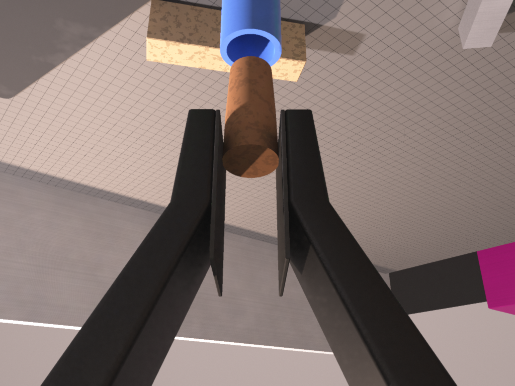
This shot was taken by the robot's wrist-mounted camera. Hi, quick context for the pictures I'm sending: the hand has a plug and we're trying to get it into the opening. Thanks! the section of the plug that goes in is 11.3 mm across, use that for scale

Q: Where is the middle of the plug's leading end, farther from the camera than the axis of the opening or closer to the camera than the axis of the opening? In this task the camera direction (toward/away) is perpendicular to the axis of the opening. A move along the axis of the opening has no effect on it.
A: Closer

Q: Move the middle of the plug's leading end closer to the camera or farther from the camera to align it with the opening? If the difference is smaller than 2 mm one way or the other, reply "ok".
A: ok

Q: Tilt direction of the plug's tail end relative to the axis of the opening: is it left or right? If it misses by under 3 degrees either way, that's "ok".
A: ok

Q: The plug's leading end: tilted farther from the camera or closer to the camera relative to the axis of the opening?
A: Farther

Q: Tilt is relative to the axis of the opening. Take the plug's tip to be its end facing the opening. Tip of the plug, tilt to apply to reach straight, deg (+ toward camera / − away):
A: 8°

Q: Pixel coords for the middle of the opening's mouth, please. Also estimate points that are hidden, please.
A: [250, 51]

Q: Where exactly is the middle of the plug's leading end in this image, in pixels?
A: [250, 72]

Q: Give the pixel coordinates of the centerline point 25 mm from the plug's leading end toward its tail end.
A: [250, 156]

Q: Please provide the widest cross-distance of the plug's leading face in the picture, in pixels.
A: 42 px

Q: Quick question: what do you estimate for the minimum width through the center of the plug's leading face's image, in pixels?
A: 31 px

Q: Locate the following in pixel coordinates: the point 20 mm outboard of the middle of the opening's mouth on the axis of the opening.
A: [250, 119]

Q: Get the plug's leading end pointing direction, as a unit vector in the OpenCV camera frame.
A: [-0.01, -0.85, 0.53]

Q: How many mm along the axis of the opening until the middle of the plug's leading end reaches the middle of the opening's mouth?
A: 7.8 mm

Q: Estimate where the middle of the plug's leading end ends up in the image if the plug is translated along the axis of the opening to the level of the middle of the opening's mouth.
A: [251, 47]
